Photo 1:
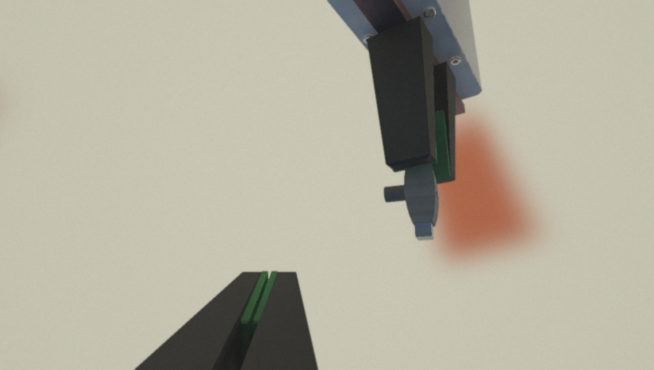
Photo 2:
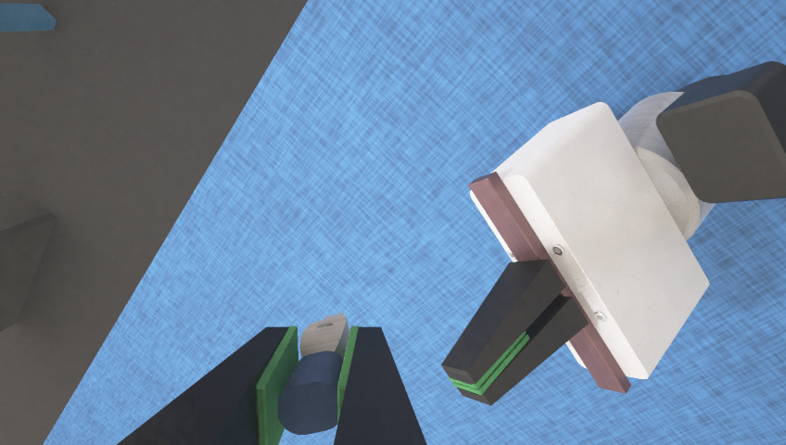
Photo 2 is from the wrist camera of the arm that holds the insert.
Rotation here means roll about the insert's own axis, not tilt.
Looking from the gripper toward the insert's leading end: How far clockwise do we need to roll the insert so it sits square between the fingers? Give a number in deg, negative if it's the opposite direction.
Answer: 13
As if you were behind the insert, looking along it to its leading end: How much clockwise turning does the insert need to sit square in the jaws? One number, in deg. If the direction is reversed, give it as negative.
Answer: 13
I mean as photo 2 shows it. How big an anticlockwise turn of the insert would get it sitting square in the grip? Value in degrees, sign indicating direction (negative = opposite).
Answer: -13
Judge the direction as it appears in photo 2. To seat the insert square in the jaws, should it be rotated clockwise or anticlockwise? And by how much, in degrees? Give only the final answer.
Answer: clockwise, 13°
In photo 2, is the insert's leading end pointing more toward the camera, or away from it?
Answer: away
